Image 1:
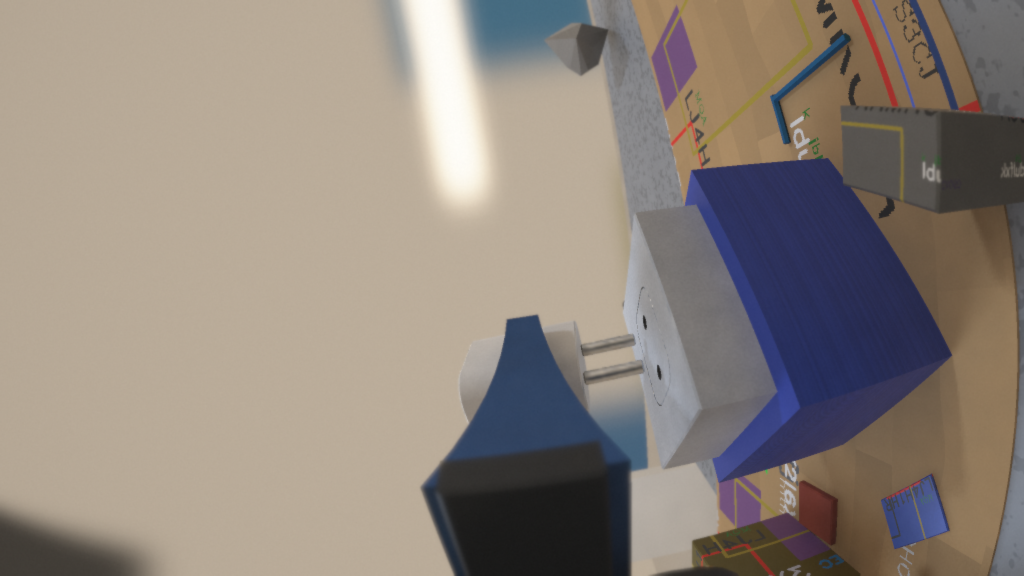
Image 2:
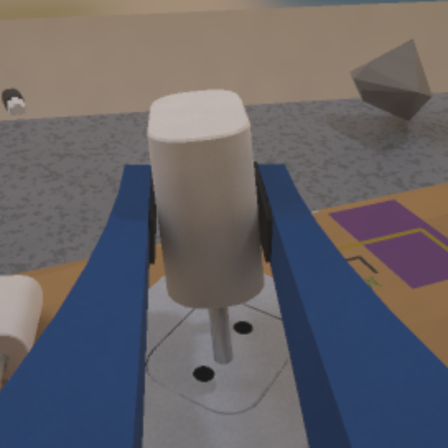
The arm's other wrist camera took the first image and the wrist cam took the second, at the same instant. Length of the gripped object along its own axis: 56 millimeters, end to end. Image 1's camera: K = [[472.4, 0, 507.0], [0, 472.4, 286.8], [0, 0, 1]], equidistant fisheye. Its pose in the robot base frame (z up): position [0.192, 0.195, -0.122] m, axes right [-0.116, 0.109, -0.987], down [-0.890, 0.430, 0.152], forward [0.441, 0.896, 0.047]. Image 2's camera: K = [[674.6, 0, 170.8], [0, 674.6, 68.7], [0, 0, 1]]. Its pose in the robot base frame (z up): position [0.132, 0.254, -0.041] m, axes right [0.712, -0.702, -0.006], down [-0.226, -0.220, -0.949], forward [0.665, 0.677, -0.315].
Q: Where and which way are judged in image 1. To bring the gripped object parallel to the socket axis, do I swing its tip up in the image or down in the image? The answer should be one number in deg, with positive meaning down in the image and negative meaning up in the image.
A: 2
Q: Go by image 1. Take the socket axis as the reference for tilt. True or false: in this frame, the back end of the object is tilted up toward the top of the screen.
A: False
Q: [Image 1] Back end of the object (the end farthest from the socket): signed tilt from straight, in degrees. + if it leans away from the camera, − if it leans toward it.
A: 8°
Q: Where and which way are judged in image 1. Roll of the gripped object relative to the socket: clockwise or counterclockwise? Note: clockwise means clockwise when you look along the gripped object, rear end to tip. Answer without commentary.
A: counterclockwise
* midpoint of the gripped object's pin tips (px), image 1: (639, 351)
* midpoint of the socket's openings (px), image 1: (651, 346)
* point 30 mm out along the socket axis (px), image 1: (561, 361)
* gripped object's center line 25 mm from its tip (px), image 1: (564, 367)
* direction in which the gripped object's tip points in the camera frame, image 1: [0.96, -0.22, -0.18]
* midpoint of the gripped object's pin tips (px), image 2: (220, 334)
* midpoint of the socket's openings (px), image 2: (224, 349)
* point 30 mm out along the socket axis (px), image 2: (226, 242)
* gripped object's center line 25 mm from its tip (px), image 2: (210, 239)
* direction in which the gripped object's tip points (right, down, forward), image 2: [0.11, 0.97, 0.21]
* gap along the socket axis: 4.5 mm
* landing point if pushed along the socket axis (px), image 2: (220, 350)
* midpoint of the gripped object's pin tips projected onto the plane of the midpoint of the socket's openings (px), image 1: (652, 349)
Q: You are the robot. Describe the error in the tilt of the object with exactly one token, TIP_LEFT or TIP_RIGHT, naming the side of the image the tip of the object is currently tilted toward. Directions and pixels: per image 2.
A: TIP_RIGHT
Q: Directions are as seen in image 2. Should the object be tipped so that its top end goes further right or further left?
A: right
